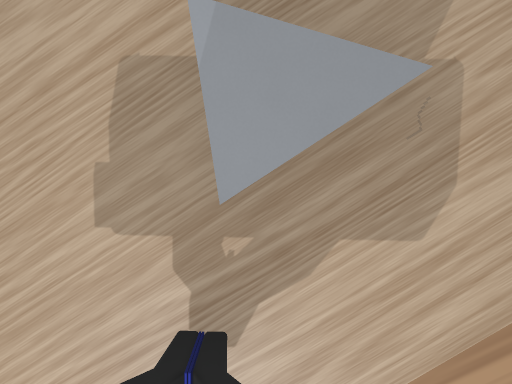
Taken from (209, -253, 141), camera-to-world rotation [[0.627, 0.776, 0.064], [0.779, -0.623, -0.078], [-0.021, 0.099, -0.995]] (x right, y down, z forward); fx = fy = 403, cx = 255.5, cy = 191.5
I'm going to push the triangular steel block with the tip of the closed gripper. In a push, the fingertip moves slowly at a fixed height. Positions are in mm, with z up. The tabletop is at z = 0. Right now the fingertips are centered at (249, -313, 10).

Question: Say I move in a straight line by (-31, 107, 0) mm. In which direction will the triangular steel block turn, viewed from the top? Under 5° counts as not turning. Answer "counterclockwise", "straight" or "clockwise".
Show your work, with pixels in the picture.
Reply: The push goes from (201, 355) to (398, 79).
In the picture, it goes mostly up.
The center of mass is at (278, 93).
The push's line passes right of the center of mass.
Pushing up, right of the center of mass, turns it counterclockwise.
Answer: counterclockwise
